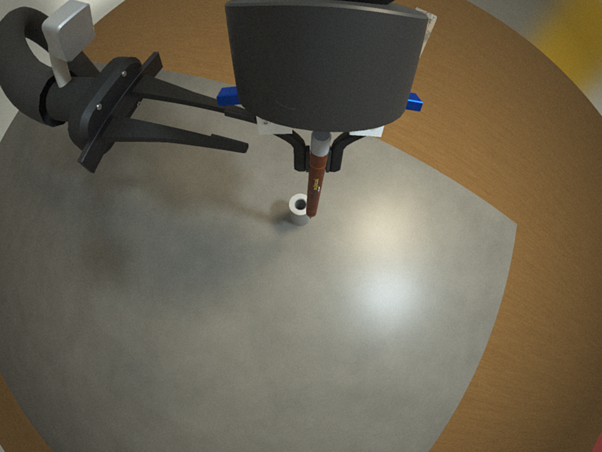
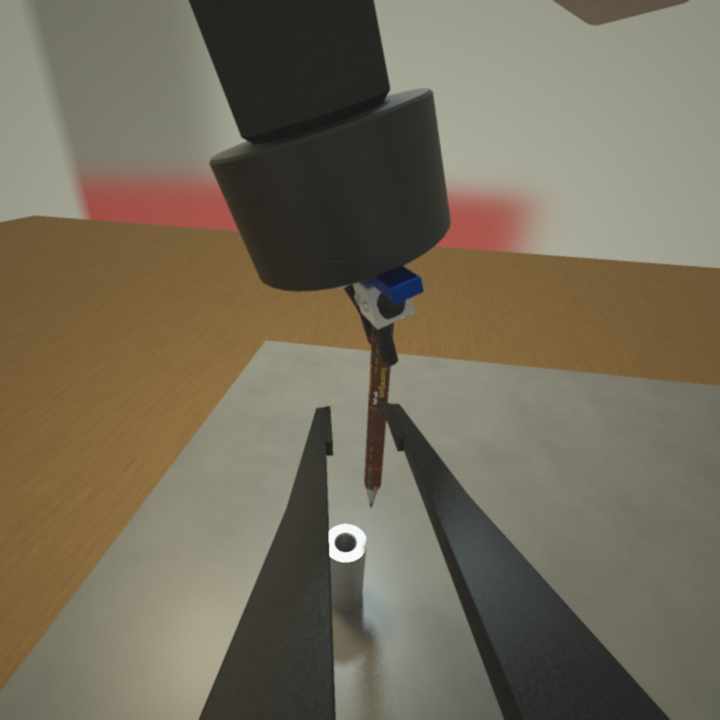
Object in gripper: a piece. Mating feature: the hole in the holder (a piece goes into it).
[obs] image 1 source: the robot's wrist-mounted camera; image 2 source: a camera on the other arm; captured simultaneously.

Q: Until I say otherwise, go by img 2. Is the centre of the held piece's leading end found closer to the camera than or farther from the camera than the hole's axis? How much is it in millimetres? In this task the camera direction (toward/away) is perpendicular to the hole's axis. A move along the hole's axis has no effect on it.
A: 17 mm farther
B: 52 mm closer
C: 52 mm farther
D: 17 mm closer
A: A
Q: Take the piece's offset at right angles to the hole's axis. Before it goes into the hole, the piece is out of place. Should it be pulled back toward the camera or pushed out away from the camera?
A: Pulled back
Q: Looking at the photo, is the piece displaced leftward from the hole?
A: No
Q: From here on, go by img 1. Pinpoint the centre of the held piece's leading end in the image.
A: (310, 218)
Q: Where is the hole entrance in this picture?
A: (300, 204)
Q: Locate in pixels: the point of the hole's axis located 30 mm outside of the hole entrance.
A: (300, 193)
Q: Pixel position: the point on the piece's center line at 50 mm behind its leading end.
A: (312, 200)
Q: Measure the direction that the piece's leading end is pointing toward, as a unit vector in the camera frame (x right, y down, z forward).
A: [0.00, 0.25, 0.97]
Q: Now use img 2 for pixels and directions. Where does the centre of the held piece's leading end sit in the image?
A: (371, 507)
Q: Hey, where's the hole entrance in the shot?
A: (345, 542)
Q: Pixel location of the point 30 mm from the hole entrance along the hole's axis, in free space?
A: (347, 506)
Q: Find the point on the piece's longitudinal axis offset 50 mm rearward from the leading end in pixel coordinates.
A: (375, 443)
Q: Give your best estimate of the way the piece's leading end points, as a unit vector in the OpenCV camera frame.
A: [-0.03, 0.88, 0.48]
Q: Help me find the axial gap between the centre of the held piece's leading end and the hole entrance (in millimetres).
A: 11 mm
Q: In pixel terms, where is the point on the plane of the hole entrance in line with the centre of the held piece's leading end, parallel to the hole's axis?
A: (369, 520)
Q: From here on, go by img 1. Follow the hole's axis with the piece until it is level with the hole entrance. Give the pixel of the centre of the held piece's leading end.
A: (309, 221)
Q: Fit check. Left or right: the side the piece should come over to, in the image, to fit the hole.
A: Left
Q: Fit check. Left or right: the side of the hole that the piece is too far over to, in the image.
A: Right
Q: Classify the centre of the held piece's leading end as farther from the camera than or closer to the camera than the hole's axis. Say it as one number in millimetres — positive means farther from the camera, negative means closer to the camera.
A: -19
